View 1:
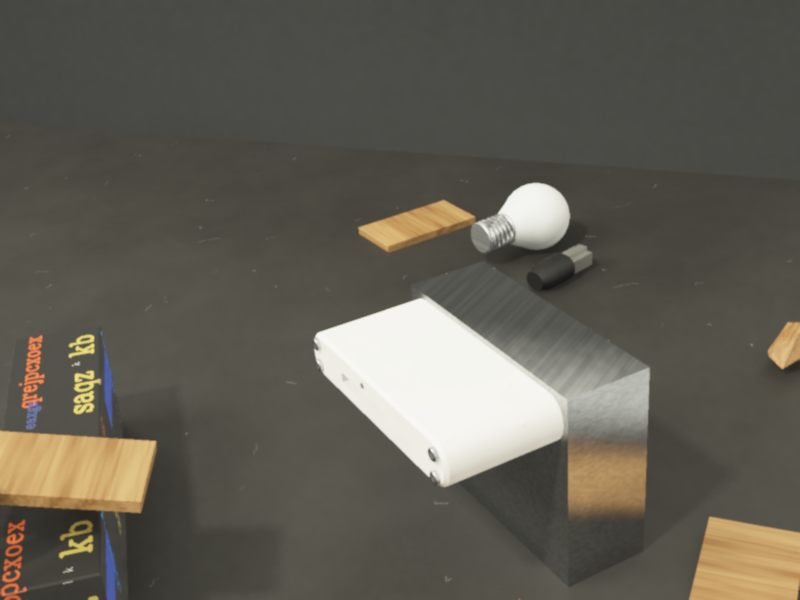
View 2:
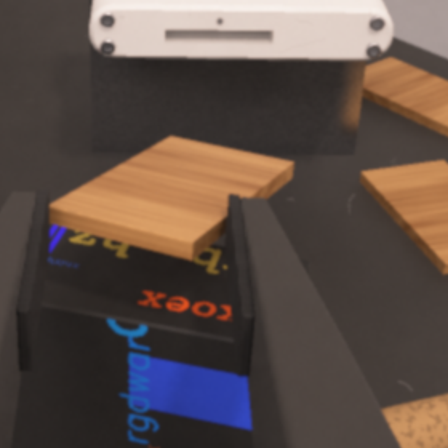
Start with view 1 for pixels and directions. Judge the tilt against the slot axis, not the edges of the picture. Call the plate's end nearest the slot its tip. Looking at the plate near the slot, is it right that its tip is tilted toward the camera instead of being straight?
Yes

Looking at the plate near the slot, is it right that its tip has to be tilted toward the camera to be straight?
No

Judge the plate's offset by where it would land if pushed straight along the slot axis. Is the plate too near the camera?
No

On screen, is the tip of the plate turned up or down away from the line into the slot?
down

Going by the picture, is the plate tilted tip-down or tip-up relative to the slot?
tip-down
